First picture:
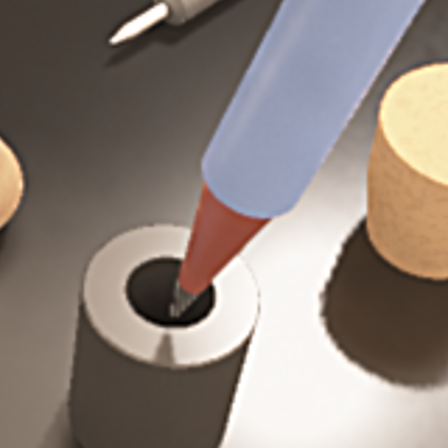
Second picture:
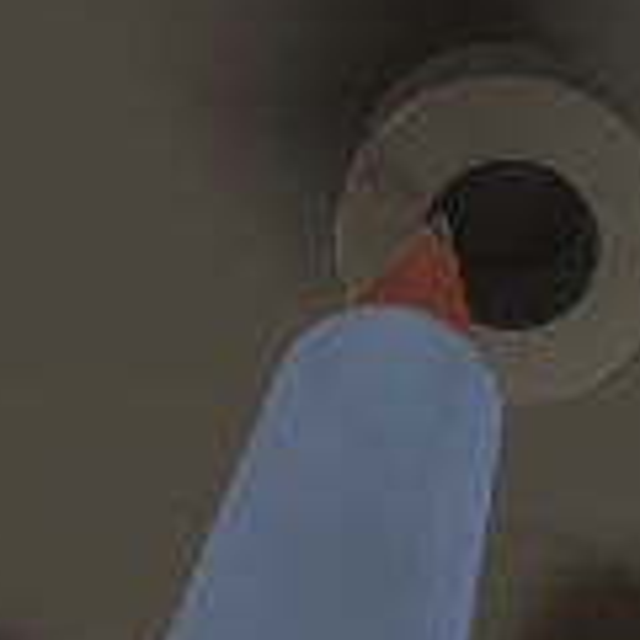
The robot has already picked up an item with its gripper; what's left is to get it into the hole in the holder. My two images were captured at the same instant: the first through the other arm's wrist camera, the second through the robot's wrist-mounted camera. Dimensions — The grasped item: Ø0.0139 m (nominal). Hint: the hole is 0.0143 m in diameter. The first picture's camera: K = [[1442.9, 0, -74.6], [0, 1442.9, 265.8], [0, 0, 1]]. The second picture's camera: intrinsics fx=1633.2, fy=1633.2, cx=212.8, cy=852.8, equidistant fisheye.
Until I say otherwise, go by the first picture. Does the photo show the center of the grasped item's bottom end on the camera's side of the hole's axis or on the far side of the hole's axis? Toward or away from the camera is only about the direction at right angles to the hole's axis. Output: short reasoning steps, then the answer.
Leading end at (174, 312), hole at (170, 292)
Gap along the axis ≈ 2.9 mm
Pushed straight in, it lands at (172, 324)
Its miss has a component of 31.0 px towards the camera
Scale that way ≈ 5.13 px/mm
Offset = 31.0 / 5.13 = 6.0 mm
So: Camera's side

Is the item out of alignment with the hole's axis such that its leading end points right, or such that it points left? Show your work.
Leading end at (174, 312)
50 mm back along its center line: (301, 88)
If it were straight, that would be at (223, 76)
The difference has a component of 80.1 px right
At about 8.17 px/mm, that's 80.1 / 8.17 = 9.8 mm
Its back end leans asin(9.8 / 50) = 11° that way, so its leading end points left
So: Left
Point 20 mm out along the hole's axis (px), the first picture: (187, 209)
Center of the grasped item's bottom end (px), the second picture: (439, 222)
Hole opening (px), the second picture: (510, 245)
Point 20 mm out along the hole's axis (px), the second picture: (520, 303)
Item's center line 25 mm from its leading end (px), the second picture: (401, 356)
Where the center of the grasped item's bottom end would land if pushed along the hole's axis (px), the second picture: (439, 215)
